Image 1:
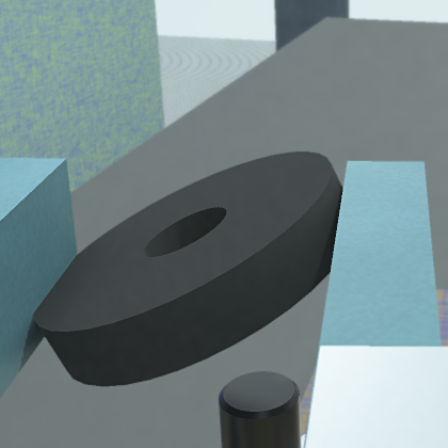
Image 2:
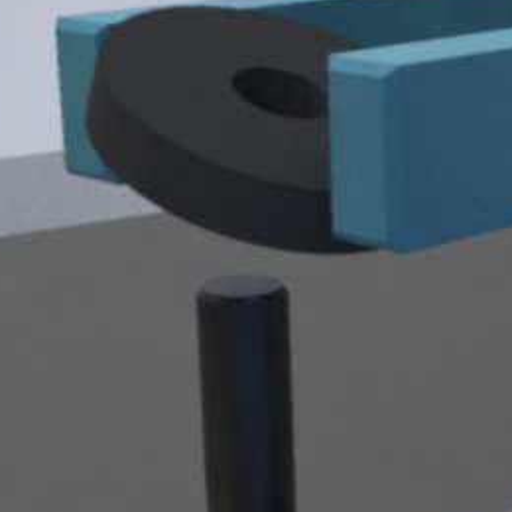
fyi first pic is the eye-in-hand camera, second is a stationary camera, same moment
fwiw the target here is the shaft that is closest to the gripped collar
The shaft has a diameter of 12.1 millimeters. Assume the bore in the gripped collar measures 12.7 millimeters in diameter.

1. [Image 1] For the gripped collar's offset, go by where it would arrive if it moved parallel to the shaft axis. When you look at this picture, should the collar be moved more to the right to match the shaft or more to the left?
right

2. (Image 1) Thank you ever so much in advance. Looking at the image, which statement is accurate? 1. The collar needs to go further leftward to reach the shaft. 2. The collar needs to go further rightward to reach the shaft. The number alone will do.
2

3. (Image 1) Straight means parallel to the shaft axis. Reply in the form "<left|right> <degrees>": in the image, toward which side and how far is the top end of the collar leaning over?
left 23.2

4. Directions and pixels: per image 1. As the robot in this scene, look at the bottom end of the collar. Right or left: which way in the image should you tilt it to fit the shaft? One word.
left

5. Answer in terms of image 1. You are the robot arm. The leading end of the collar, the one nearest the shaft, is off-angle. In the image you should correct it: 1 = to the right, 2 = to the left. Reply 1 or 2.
2
